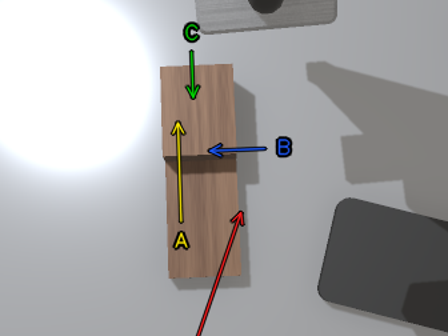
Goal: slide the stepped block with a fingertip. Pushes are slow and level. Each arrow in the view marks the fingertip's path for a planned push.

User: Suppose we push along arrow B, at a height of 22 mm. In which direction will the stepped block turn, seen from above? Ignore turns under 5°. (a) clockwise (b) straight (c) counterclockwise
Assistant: b

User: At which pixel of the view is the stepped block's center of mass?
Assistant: (200, 152)

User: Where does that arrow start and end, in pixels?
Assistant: From (265, 148) to (210, 150)
